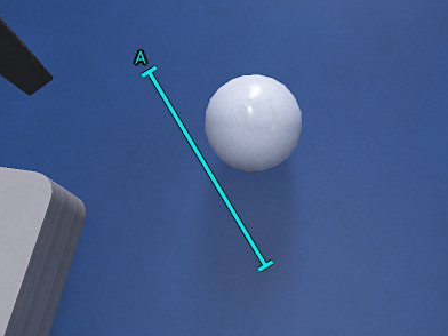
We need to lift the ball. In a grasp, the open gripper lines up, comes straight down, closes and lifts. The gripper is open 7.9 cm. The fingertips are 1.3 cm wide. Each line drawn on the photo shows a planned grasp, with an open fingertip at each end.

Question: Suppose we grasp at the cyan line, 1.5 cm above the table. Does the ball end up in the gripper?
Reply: No.
